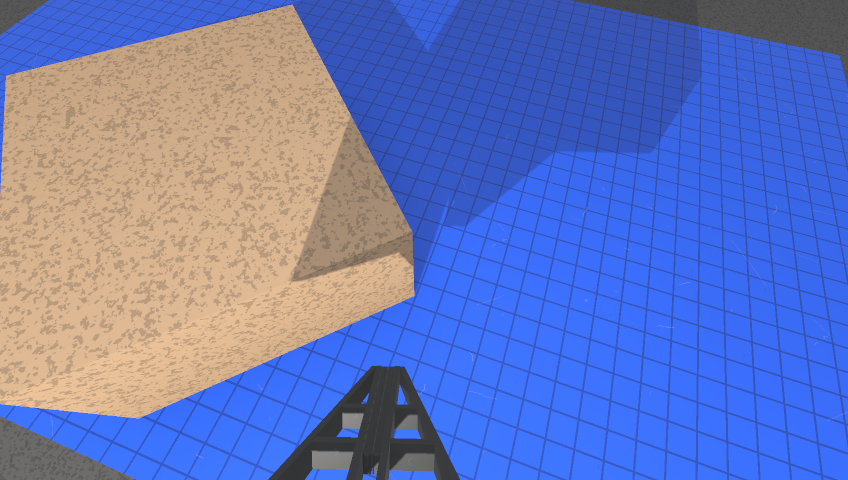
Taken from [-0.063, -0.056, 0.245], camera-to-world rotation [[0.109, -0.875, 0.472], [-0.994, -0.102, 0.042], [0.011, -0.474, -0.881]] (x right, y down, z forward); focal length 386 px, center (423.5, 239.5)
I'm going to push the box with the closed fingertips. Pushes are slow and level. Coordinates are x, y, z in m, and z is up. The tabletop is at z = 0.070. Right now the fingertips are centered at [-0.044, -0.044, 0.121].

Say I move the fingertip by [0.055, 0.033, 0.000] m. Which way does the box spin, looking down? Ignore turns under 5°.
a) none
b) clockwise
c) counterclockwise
c
